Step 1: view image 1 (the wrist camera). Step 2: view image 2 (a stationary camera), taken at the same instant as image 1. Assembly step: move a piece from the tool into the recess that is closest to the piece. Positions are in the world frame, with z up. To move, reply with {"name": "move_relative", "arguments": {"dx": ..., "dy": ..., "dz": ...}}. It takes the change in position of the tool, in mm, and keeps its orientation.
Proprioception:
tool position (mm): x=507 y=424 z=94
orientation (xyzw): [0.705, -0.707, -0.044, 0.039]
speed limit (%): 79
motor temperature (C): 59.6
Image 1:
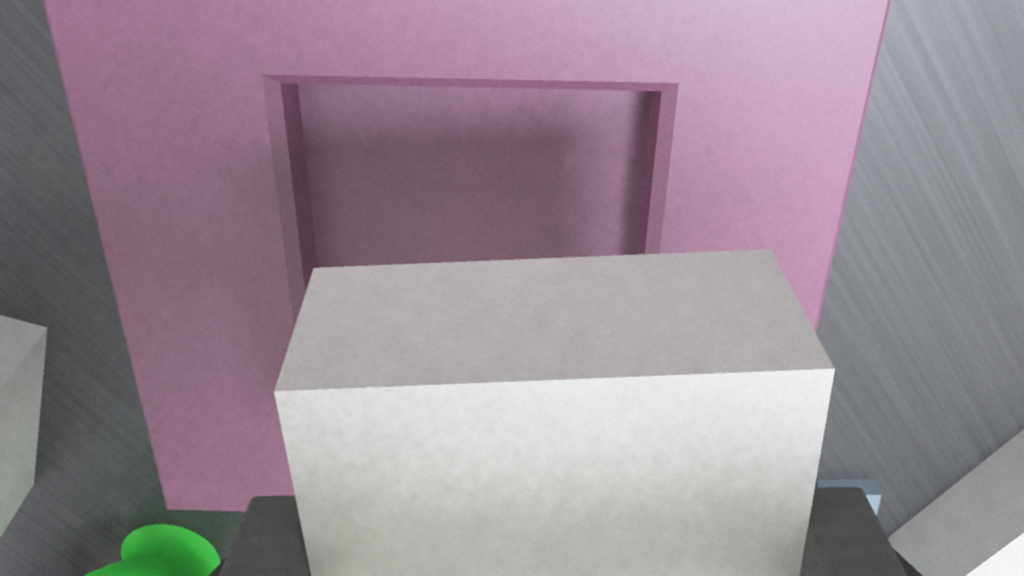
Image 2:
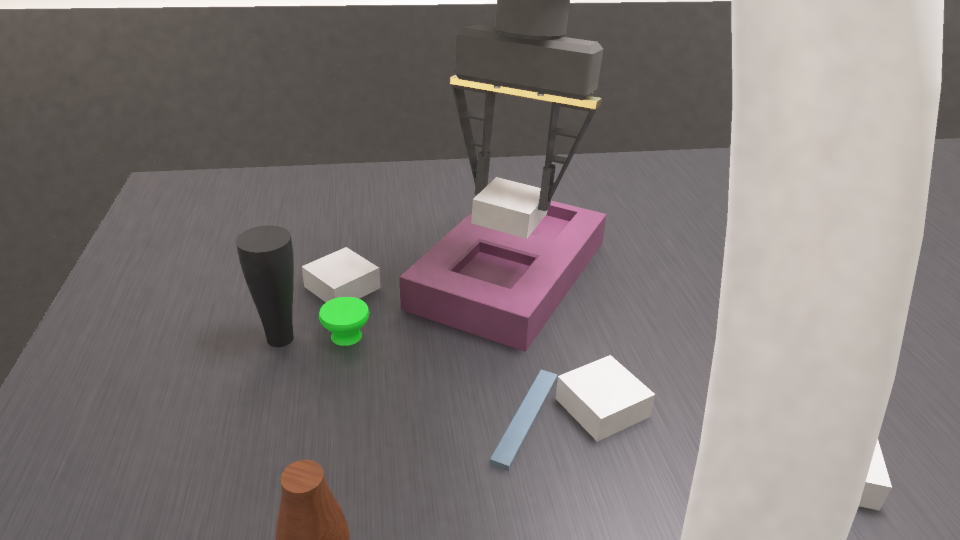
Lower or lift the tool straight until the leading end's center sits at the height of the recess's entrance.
{"name": "move_relative", "arguments": {"dx": 0, "dy": 0, "dz": -45}}
